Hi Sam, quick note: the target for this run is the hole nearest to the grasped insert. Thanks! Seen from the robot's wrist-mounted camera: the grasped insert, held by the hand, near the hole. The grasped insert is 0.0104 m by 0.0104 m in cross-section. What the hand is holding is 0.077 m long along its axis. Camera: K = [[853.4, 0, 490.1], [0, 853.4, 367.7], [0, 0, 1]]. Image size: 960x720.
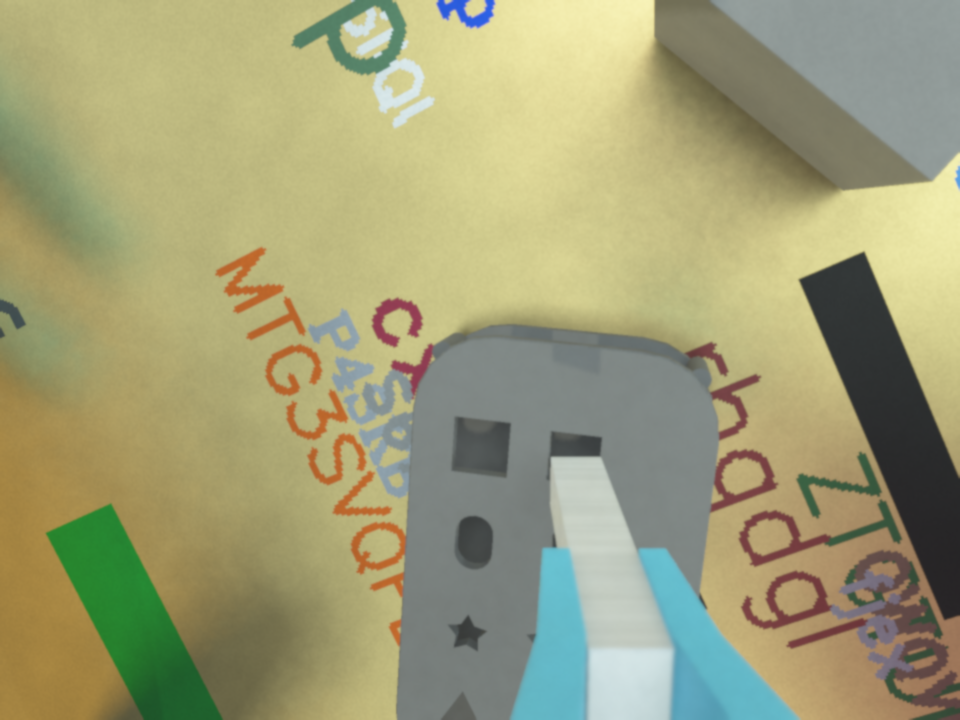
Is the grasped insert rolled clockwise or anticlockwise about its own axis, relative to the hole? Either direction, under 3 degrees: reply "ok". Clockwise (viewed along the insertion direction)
Anticlockwise

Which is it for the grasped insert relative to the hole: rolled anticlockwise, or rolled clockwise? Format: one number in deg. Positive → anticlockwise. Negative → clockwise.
4

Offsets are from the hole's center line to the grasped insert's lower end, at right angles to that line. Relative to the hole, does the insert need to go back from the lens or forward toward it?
Back from the lens, 0.9 mm.

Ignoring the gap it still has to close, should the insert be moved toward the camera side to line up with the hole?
No

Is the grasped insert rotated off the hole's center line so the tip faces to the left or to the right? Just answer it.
Left

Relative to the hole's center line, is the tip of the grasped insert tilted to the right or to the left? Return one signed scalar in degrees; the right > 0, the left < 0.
-10

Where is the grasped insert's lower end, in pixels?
[575, 480]

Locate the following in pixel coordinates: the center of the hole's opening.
[573, 458]

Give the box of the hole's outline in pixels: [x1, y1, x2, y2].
[546, 430, 602, 486]

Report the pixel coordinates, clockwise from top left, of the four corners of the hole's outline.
[550, 430], [602, 437], [597, 486], [546, 480]

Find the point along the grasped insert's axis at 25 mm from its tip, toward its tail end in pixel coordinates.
[587, 525]

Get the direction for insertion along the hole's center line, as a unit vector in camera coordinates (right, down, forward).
[0.18, -0.18, 0.97]

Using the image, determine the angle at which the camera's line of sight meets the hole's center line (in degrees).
17

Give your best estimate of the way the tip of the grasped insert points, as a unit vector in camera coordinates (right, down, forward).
[0.01, -0.20, 0.98]

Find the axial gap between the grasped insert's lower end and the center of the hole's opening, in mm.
17.3

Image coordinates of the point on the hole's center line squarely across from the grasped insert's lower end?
[566, 481]

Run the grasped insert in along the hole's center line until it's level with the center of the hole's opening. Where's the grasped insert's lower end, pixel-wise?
[581, 457]

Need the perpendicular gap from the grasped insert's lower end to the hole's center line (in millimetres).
1.9
